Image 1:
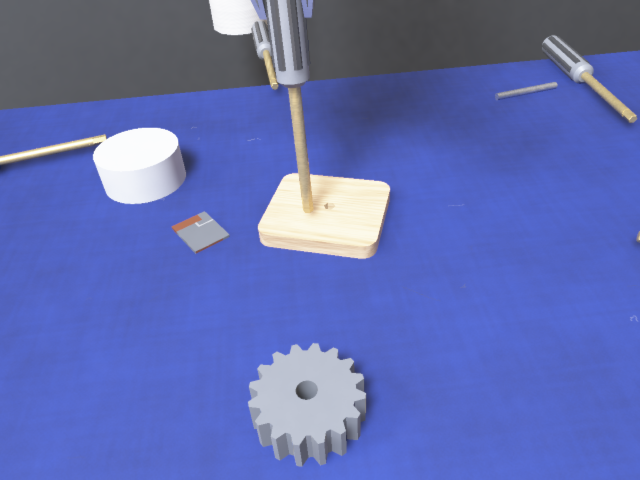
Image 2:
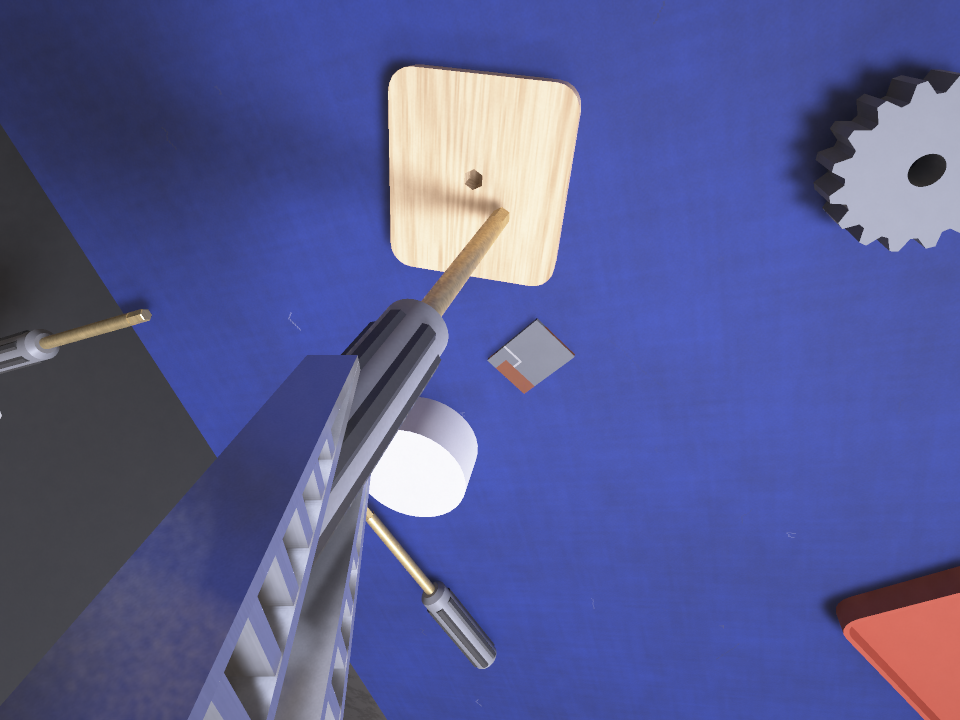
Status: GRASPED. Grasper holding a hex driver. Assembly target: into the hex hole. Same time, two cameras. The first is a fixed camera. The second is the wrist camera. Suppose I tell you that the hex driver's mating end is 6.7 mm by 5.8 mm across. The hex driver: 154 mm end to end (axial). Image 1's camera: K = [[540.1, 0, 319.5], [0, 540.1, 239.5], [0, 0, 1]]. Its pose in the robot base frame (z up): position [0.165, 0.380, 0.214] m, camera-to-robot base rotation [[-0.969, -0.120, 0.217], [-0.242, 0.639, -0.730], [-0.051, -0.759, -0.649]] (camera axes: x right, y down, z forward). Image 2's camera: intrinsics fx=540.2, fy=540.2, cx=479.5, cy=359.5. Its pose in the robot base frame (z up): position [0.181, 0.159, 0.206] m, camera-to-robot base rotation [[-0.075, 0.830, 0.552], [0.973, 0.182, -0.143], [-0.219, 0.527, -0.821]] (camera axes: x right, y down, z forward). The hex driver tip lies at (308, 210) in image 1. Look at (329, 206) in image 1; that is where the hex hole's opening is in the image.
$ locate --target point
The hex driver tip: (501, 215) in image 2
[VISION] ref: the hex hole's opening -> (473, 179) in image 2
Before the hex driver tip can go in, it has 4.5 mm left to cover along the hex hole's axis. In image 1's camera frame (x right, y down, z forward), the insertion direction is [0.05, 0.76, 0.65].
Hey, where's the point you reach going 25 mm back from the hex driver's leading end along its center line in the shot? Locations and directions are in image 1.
(304, 174)

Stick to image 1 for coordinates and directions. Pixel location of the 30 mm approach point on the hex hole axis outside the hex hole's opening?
(327, 165)

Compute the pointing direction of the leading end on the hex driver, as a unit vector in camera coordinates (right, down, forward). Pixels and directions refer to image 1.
[0.08, 0.81, 0.58]

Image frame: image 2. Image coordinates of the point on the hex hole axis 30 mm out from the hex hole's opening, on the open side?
(452, 203)

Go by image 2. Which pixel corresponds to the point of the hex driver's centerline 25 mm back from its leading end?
(482, 241)

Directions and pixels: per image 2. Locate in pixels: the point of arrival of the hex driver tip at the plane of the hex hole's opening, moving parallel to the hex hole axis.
(504, 211)

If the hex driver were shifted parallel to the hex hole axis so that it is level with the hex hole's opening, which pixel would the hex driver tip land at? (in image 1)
(308, 216)

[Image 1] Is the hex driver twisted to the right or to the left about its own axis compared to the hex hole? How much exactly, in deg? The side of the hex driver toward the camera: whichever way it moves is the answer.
right, 4°

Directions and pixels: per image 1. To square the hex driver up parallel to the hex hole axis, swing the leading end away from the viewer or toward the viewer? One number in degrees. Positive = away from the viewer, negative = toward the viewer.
5

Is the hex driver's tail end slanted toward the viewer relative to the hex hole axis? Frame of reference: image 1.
no

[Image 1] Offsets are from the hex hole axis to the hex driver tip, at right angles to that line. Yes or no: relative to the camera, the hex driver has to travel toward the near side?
No

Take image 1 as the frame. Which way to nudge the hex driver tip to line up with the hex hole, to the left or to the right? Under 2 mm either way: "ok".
right

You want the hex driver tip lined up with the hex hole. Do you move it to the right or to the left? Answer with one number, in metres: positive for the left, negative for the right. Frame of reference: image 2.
0.012

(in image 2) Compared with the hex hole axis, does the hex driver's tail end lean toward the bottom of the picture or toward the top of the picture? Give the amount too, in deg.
down, 3°
